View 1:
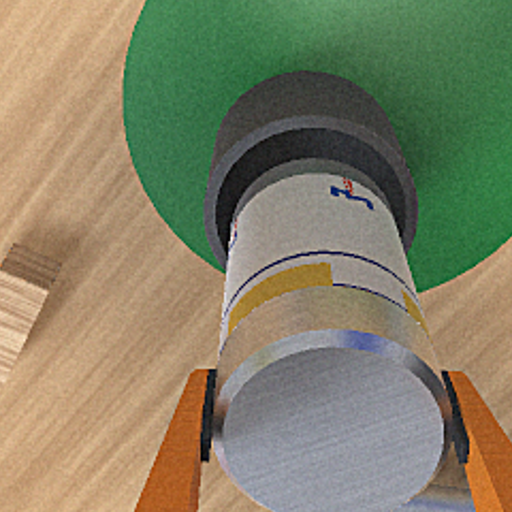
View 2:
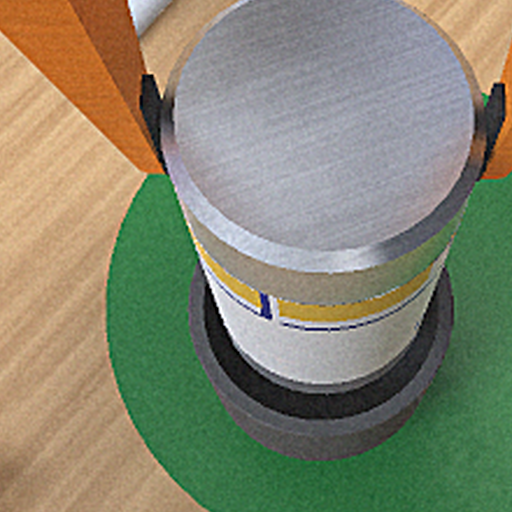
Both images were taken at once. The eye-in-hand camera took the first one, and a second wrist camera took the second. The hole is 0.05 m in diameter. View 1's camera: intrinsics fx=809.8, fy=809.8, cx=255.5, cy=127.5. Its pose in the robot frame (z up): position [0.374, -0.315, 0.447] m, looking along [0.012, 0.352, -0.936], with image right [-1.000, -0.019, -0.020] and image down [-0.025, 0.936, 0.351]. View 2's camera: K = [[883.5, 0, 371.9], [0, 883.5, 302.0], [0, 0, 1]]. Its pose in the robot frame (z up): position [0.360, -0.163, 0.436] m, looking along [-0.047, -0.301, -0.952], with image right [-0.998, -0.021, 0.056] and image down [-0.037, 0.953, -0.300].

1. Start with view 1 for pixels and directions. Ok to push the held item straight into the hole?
Yes. It's lined up and straight, so slide it straight in.
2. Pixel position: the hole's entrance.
(310,216)
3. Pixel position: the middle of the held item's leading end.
(312,229)
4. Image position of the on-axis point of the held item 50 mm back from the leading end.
(323,348)
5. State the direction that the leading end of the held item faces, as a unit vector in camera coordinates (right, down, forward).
[0.02, -0.35, 0.94]
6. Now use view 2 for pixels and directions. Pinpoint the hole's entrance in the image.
(322,303)
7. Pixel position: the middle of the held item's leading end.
(323,297)
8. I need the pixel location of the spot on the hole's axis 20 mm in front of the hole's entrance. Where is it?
(322,271)
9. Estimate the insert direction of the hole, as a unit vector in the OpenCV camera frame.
[-0.06, 0.30, 0.95]
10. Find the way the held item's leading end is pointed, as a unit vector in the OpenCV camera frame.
[-0.06, 0.30, 0.95]
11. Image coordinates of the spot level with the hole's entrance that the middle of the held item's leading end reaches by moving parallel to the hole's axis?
(323,305)
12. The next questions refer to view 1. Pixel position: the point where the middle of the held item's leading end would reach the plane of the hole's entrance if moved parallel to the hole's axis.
(311,218)
